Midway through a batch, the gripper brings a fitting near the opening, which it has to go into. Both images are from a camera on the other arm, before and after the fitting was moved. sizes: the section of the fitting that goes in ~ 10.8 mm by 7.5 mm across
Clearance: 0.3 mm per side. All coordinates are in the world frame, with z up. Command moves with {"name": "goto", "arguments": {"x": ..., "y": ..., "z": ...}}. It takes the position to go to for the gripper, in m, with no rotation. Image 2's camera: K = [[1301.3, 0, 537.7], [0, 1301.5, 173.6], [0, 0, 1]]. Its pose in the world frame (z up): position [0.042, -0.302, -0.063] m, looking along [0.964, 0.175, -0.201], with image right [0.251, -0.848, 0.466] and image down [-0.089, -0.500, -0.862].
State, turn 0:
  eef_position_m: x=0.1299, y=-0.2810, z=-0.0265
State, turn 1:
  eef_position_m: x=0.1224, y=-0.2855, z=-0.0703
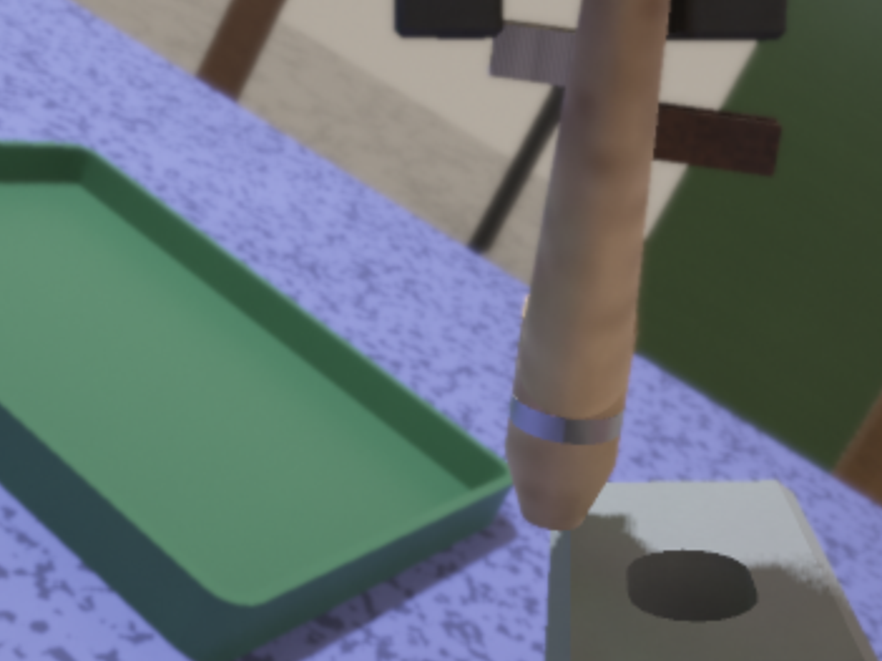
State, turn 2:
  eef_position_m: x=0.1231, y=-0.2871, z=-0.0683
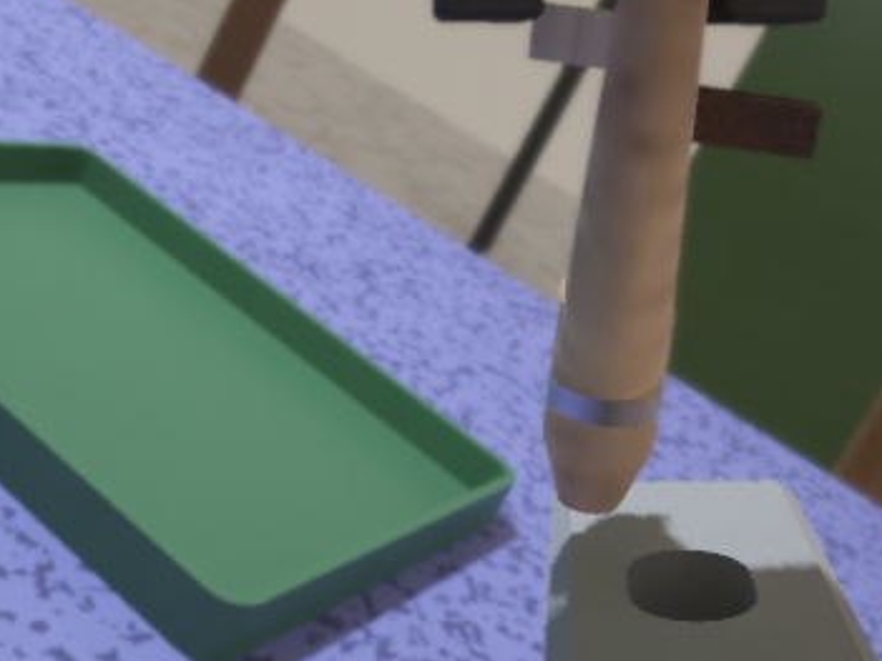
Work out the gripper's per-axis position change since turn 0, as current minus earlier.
x=-0.0068, y=-0.0061, z=-0.0418
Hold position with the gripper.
{"name": "goto", "arguments": {"x": 0.1231, "y": -0.2871, "z": -0.0683}}
